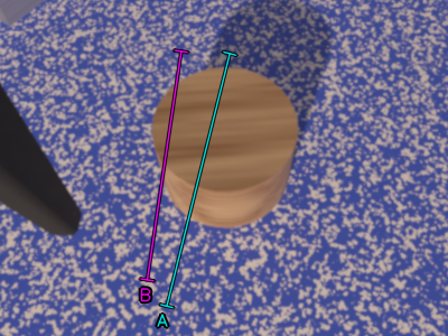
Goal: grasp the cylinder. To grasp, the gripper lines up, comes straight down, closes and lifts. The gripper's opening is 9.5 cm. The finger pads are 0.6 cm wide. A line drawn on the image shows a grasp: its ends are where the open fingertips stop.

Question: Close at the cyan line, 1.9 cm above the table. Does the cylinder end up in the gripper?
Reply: Yes.
